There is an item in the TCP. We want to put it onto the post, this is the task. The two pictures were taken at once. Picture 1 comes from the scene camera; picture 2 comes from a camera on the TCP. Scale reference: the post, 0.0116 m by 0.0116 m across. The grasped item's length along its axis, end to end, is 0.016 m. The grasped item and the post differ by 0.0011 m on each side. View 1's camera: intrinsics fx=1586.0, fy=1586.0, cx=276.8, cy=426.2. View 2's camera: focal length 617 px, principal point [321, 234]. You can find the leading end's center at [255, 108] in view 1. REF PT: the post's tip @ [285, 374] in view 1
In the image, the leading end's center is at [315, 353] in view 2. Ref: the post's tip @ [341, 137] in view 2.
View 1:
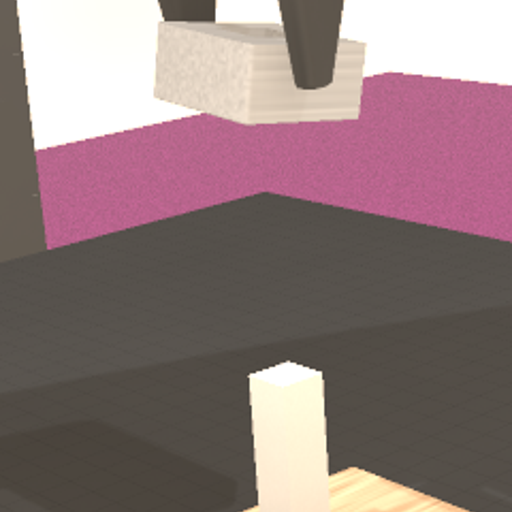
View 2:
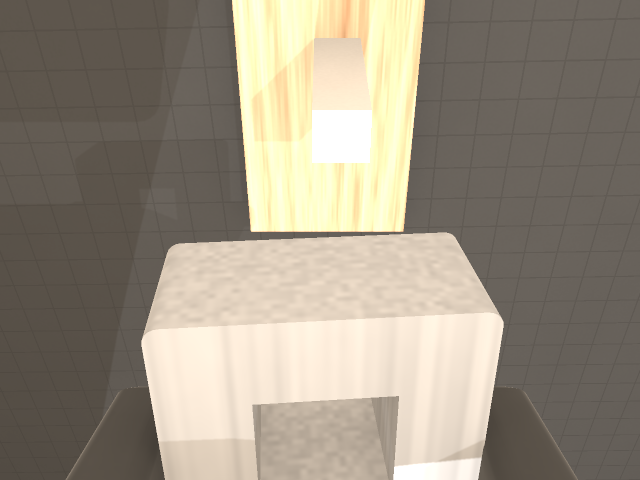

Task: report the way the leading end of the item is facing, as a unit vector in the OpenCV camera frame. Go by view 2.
[-0.08, -0.46, 0.88]
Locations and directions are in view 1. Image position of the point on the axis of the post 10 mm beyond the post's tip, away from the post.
[282, 331]
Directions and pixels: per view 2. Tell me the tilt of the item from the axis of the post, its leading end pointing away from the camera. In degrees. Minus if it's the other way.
7.7
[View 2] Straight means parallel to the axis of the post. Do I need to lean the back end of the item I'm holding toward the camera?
No.
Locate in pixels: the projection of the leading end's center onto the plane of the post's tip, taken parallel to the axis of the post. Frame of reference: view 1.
[273, 368]
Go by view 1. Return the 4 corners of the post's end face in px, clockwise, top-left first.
[248, 375], [288, 361], [322, 372], [282, 387]
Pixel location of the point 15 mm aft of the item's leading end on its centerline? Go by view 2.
[325, 449]
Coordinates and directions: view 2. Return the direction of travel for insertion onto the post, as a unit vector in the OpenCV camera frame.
[0.00, -0.58, 0.81]
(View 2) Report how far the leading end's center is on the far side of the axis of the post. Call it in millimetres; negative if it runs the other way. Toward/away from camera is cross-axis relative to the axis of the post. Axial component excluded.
-0.7
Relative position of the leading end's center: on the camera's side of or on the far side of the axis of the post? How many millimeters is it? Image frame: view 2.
camera's side, 0.7 mm
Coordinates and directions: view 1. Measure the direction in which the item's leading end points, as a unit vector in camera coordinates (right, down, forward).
[-0.09, 0.93, 0.34]
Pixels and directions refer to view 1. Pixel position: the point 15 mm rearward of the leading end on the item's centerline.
[261, 35]
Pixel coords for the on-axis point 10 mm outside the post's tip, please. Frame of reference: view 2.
[342, 161]
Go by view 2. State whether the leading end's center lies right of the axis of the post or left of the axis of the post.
left
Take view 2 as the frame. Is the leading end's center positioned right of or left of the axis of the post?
left
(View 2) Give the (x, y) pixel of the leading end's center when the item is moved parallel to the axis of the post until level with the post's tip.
[317, 135]
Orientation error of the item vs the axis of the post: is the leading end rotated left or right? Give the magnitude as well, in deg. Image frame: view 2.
left, 4.7 degrees
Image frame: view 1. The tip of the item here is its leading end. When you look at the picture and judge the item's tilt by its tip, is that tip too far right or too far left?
The tip is too far left.
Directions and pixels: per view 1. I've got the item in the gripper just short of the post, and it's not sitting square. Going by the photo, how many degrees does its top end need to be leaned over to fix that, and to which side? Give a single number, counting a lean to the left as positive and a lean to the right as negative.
8.9°
